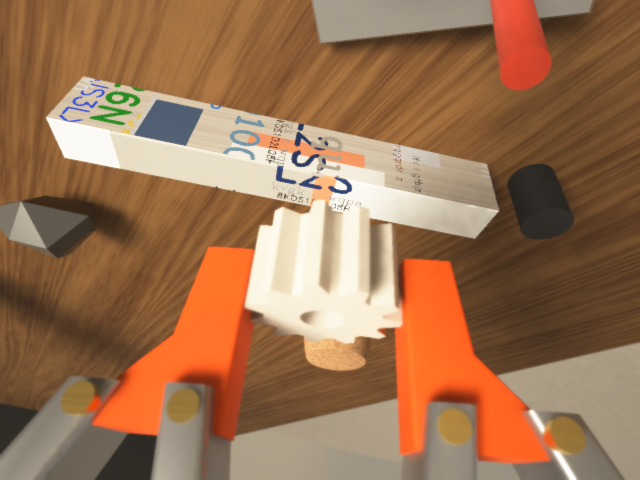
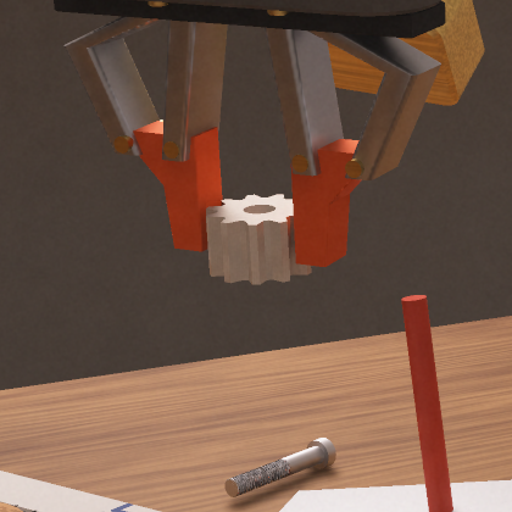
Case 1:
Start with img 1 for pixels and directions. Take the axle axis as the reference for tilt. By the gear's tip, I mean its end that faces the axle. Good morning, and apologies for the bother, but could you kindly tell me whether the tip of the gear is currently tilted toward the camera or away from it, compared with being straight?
Toward

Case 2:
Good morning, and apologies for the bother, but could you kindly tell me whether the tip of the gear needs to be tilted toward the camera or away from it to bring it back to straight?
Away

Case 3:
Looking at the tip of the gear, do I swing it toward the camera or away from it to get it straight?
Away

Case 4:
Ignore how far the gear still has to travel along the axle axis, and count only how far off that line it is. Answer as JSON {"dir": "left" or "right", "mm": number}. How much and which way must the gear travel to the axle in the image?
{"dir": "right", "mm": 30.4}

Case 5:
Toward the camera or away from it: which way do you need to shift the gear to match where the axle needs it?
Toward

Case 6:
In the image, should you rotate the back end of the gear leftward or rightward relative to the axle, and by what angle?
Leftward, 7°

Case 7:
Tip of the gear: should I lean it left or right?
Right.

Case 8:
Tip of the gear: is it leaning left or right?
Left.
